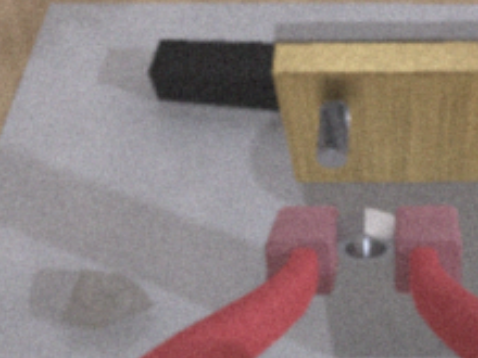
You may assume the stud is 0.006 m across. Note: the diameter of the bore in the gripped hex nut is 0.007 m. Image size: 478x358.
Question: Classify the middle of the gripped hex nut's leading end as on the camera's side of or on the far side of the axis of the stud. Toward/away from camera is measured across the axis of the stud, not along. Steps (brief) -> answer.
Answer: Leading end at (365, 222), stud at (332, 160)
Gap along the axis ≈ 14.2 mm
Pushed straight on, it lands at (367, 153)
Its miss has a component of 8.2 px towards the camera
Scale that way ≈ 3.0 px/mm
Offset = 8.2 / 3.0 = 2.7 mm
Answer: camera's side
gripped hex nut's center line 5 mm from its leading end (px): (366, 248)
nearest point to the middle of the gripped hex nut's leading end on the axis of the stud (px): (328, 228)
